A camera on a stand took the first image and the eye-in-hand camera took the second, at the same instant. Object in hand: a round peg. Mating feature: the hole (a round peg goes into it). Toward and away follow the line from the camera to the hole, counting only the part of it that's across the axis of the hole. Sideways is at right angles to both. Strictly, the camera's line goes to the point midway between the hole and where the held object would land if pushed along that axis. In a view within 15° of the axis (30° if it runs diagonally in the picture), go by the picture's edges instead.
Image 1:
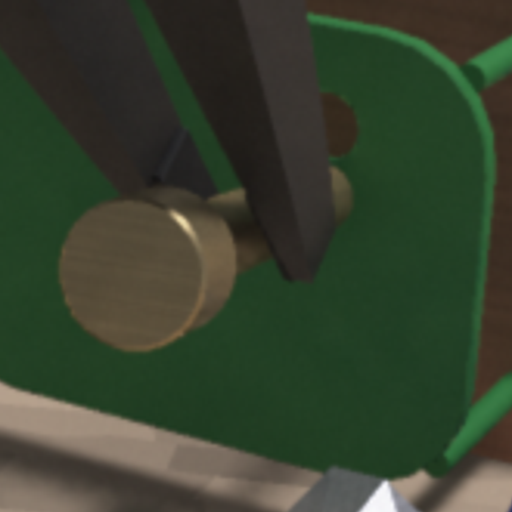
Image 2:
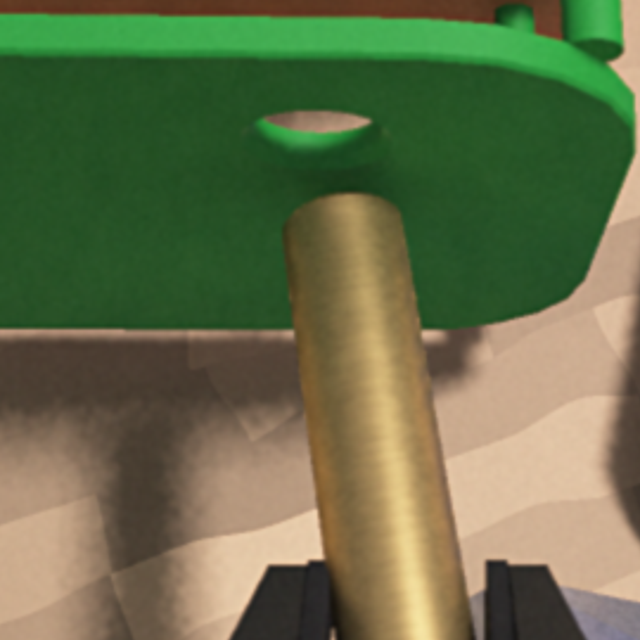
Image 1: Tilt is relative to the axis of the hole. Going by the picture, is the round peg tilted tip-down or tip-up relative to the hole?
tip-down
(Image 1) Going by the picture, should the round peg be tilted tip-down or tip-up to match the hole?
tip-up
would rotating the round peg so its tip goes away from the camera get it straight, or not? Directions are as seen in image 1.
no
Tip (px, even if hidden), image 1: [320, 197]
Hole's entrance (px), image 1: [323, 127]
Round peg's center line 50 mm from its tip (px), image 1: [219, 238]
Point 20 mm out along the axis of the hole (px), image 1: [265, 159]
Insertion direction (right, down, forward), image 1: [0.41, -0.19, 0.89]
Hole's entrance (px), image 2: [316, 141]
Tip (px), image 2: [340, 221]
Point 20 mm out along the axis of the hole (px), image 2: [311, 370]
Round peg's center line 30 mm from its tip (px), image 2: [389, 540]
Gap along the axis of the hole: 3 mm
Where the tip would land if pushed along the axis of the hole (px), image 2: [341, 185]
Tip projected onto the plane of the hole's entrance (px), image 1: [329, 191]
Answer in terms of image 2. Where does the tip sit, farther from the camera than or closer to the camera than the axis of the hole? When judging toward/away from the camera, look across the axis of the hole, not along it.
Farther
